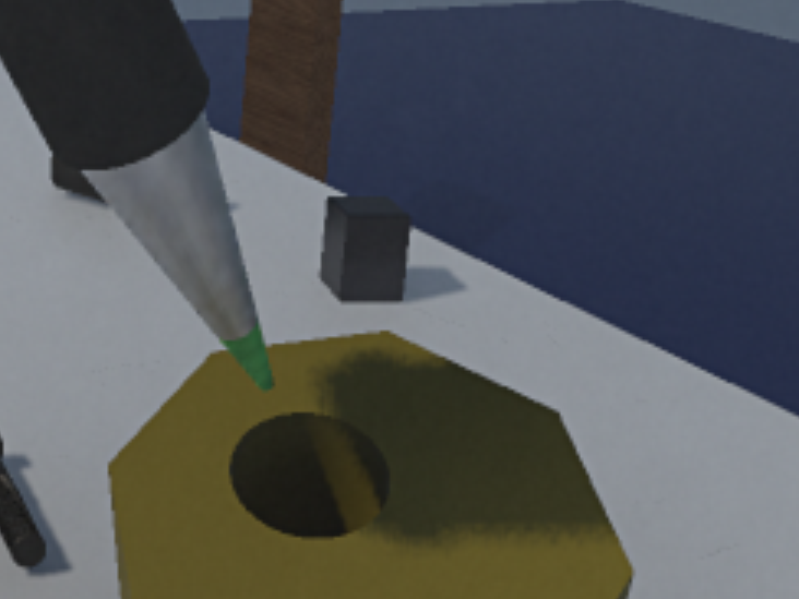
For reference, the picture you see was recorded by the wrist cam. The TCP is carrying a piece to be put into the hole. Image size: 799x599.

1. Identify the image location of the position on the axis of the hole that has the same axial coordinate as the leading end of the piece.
[311, 393]
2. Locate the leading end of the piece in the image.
[266, 385]
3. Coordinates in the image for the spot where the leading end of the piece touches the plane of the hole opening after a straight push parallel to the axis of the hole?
[266, 464]
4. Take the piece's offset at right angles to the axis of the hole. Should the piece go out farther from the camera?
No
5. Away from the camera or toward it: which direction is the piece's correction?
Toward the camera.
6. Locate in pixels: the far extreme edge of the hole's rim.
[309, 412]
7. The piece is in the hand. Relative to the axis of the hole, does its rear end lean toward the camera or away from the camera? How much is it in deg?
away, 1°
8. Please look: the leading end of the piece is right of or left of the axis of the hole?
left
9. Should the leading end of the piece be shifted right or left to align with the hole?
right
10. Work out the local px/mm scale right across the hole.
9.9
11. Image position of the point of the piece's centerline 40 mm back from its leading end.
[115, 89]
